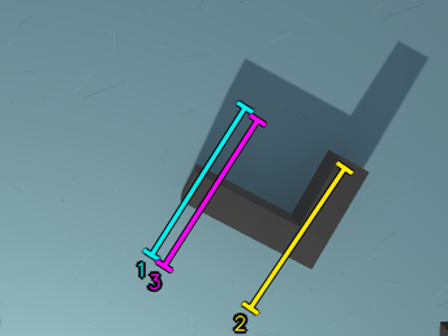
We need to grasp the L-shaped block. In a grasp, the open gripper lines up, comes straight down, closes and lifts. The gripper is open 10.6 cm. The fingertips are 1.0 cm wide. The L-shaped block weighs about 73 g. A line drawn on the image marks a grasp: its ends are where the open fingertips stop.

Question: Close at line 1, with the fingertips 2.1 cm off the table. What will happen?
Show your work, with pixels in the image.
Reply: Open fingertips: (151, 255) and (245, 107)
Way in: clear.
The fingers overlap it by 1.0 cm from their tips.
Width at the pads: 1.9 cm
Once gripped, the pads press on it head-on.
Weight: about 73 g
Center of mass: (278, 207), 5.4 cm horizontally from the middle of where it's gripped
The pads can hold that.
Answer: It's held firmly, and lifts cleanly.
